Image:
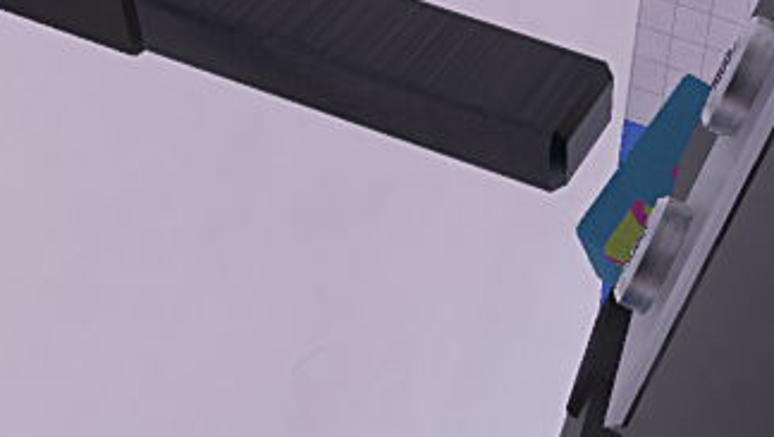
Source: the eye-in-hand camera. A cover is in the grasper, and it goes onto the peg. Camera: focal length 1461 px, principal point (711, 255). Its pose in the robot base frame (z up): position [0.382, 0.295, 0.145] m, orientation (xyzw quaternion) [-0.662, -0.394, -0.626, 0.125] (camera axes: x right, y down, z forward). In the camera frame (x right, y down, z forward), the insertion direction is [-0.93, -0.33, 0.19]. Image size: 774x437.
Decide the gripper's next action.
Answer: Tilt the cover's back end 11 deg toward the top of the picture and 5 deg away from the viewer, pivoting on its leading end. Turn it 25 deg clockwise, as seen from its back end. Move the cover 3 mm toward the top of the picture and 4 mm away from the viewer. Then push it straight on.
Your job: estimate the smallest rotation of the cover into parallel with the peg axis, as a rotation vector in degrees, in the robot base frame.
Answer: [-11, -4, 0]
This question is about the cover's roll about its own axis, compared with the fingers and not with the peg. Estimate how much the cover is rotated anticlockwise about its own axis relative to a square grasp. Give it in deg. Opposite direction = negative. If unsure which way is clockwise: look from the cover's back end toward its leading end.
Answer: -28
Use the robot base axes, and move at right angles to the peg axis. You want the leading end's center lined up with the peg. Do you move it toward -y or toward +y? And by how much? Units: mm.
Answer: +y, 5 mm
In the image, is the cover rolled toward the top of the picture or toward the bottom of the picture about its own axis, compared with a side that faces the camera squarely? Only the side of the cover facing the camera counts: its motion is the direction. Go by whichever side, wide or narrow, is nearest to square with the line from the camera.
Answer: up
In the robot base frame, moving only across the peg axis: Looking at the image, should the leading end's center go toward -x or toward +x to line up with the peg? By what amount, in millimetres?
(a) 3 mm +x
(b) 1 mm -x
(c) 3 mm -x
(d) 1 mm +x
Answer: d
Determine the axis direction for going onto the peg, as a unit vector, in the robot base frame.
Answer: [0.00, 0.00, -1.00]
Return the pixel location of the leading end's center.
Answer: (641, 177)
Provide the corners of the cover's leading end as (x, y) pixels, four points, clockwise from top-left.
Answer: (687, 68), (701, 130), (597, 279), (572, 229)
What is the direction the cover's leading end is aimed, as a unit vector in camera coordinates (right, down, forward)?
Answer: [-0.83, -0.49, 0.26]
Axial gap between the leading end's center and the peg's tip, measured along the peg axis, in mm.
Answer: 9 mm
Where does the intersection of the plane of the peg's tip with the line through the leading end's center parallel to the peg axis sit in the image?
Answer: (570, 152)
